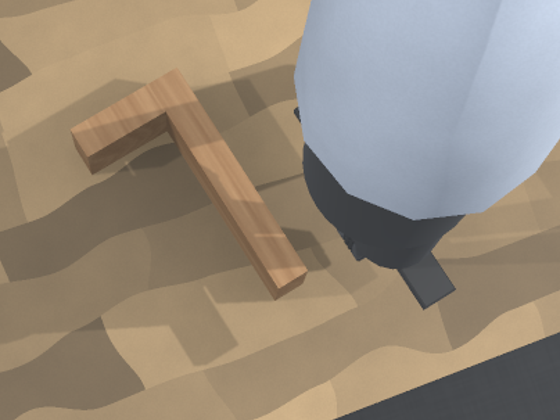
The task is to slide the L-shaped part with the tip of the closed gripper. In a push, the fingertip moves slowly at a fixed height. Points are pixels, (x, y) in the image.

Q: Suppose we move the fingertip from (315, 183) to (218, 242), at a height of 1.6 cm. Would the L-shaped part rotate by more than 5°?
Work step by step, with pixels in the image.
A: In the image, it goes mostly left.
The center of mass is at (197, 169).
The push's line passes below the center of mass.
Pushing left, below the center of mass, turns it clockwise.
Answer: Yes
